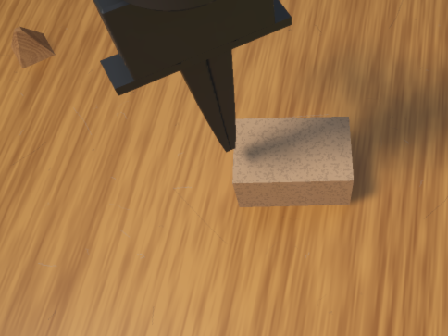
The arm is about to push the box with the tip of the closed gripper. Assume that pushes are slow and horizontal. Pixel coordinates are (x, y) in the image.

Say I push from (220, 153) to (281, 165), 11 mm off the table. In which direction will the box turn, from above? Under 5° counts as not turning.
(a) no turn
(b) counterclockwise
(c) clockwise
a
